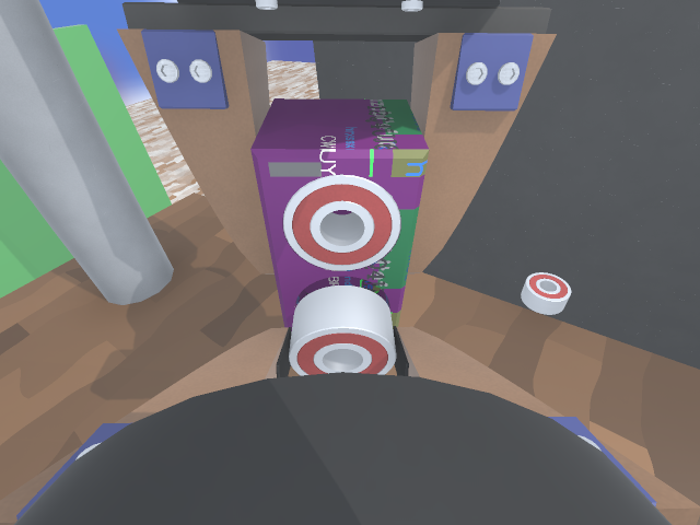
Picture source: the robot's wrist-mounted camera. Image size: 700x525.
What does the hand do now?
It's lined up and straight, so guide it straight in.
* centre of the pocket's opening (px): (342, 309)
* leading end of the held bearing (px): (342, 318)
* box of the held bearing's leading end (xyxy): [294, 285, 390, 346]
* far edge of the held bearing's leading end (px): (342, 346)
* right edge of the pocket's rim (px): (389, 309)
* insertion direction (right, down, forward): [-0.02, -0.67, 0.74]
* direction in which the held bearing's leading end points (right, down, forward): [-0.02, -0.67, 0.74]
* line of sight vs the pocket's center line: 50.1 degrees
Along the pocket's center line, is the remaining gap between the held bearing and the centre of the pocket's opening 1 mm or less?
no
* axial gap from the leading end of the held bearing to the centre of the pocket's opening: 4 mm
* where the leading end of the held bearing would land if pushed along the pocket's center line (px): (342, 310)
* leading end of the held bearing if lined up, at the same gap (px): (342, 318)
